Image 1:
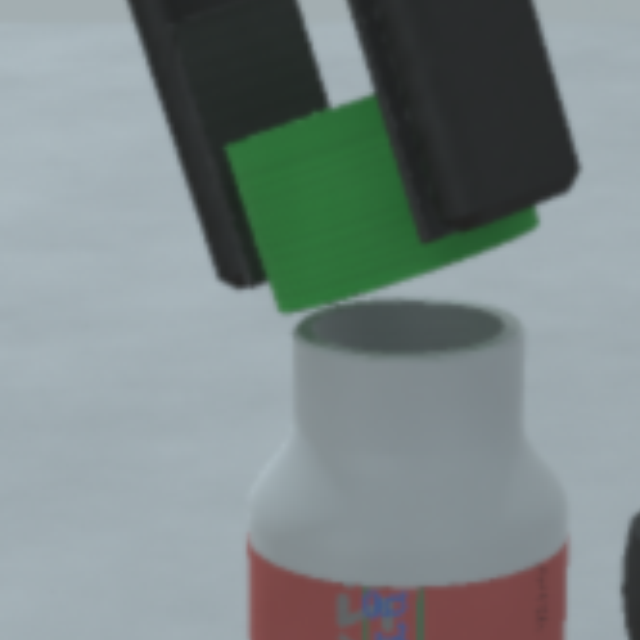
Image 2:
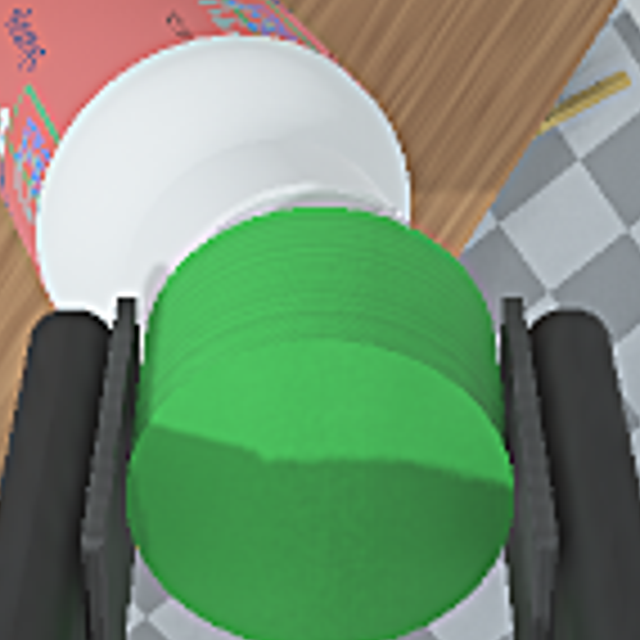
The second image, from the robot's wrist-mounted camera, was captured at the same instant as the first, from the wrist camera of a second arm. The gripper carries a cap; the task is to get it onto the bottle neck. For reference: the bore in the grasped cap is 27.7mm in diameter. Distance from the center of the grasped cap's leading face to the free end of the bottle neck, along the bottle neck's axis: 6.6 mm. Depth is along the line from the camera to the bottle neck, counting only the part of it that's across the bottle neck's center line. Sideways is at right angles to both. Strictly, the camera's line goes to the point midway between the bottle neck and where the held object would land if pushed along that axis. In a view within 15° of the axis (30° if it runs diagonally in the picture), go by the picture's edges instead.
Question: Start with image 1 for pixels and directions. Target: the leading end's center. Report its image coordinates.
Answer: [408, 269]

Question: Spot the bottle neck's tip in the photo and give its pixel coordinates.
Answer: [408, 326]

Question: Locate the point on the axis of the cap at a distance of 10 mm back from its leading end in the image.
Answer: [382, 183]

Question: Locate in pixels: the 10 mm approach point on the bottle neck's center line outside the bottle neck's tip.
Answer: [409, 239]

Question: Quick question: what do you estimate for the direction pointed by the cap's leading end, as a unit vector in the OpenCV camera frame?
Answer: [0.32, 0.91, 0.27]

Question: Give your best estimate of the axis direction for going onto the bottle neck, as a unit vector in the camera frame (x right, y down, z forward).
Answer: [0.03, 0.89, 0.46]

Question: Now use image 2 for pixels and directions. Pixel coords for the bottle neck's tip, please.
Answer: [297, 322]

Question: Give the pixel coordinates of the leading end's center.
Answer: [319, 355]

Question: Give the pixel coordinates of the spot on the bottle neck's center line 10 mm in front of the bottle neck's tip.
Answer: [333, 374]

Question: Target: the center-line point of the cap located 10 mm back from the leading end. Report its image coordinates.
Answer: [319, 426]

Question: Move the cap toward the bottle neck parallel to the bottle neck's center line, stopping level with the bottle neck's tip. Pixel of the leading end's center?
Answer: [296, 321]

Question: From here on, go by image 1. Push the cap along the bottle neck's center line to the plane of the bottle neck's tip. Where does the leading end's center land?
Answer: [408, 326]

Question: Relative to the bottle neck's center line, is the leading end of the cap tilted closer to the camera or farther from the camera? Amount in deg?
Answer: 10 degrees closer

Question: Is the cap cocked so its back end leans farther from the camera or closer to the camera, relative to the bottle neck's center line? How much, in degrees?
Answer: 10 degrees farther

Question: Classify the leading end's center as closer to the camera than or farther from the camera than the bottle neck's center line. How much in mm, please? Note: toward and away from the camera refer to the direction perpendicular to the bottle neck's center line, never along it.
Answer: 0.1 mm farther

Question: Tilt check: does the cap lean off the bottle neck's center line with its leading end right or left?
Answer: right

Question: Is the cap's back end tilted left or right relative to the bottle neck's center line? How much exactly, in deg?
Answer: 18 degrees left
